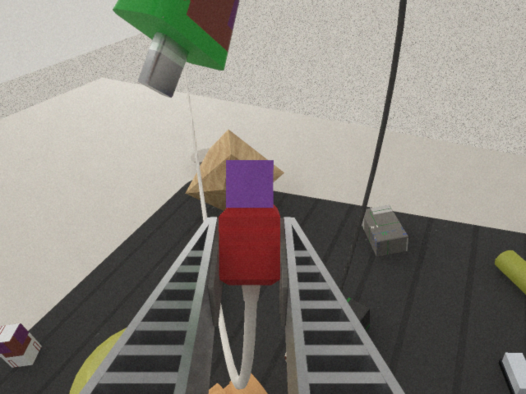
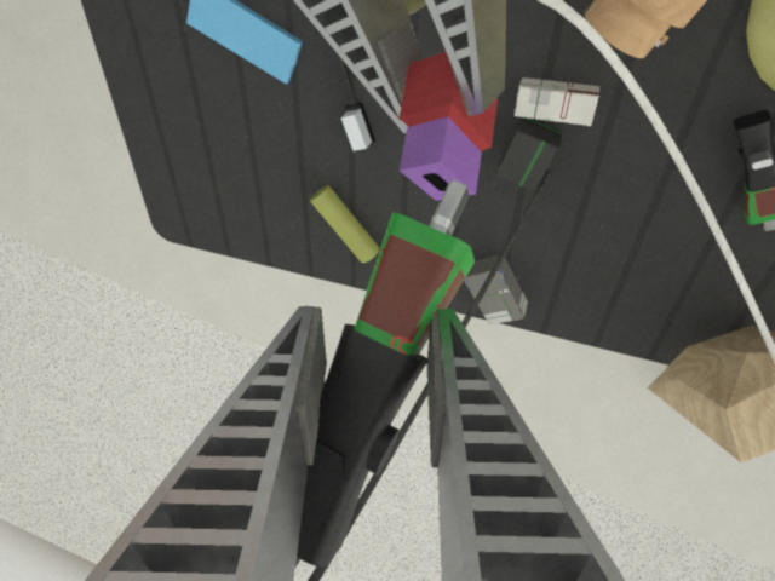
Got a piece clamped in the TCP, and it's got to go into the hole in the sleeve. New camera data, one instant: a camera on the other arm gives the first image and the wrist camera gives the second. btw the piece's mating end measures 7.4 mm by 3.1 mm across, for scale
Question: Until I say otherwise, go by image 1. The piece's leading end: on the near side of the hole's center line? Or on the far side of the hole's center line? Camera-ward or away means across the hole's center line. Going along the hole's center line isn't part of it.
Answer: Near side

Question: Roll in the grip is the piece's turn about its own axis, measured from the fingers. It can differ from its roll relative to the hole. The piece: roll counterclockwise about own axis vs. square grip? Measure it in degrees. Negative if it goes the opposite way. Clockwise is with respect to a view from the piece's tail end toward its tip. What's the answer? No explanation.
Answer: 11.8

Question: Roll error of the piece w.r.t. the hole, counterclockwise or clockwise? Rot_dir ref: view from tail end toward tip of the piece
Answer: Clockwise

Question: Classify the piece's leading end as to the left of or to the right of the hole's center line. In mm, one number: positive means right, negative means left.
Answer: -20

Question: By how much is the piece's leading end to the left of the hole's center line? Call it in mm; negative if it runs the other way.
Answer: 20

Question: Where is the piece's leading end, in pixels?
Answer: (155, 90)

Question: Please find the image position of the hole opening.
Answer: (250, 160)

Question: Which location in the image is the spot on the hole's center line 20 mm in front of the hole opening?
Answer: (250, 75)

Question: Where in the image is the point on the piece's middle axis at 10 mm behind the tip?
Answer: (173, 40)

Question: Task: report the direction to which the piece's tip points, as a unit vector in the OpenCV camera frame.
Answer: [-0.36, 0.93, 0.04]

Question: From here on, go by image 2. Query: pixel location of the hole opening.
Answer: (438, 182)

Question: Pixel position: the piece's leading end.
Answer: (460, 187)

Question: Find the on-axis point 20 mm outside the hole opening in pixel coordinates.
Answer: (424, 268)

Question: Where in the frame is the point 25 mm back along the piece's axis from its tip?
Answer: (397, 322)

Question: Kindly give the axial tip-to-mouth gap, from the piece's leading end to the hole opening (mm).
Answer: 13

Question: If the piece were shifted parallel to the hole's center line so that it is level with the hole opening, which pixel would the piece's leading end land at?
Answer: (470, 120)

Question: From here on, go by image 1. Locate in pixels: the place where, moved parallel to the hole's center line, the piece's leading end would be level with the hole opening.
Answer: (156, 158)

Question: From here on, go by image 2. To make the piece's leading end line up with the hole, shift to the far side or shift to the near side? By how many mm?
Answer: 24 mm to the far side

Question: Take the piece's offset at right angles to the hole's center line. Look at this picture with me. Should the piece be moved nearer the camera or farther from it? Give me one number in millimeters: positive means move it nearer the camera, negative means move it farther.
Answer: -24 mm

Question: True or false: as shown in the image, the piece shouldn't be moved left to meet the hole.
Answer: False
